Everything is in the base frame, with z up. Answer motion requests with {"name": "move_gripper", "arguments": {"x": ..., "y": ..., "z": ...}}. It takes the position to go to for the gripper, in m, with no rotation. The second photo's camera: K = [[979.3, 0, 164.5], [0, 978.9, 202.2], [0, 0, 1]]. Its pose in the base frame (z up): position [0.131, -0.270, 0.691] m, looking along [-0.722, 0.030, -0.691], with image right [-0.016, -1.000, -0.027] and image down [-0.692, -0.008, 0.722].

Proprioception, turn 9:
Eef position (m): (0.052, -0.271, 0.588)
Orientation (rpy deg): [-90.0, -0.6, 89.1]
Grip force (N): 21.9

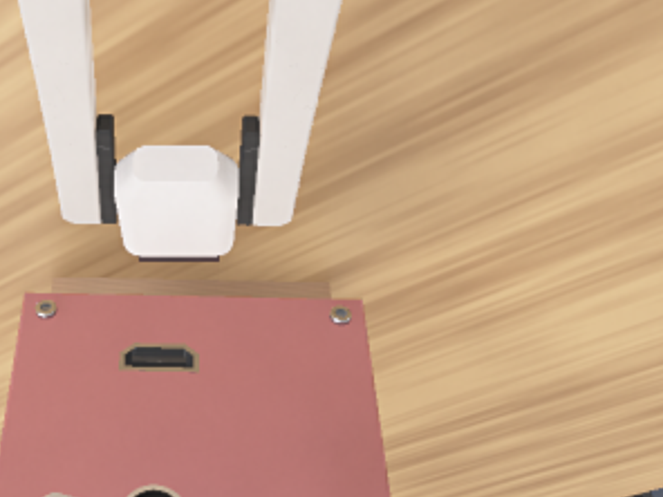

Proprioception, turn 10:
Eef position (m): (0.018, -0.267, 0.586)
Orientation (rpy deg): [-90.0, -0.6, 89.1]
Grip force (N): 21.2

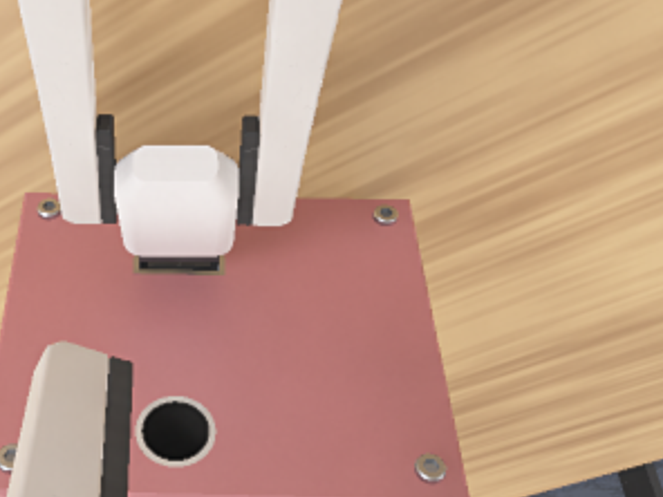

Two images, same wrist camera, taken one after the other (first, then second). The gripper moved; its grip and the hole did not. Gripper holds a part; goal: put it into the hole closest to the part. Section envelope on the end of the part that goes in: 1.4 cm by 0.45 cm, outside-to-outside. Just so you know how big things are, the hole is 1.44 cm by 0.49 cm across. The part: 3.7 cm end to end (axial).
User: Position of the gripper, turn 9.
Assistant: (0.052, -0.271, 0.588)
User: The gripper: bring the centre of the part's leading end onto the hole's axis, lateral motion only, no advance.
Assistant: {"name": "move_gripper", "arguments": {"x": 0.018, "y": -0.267, "z": 0.585}}
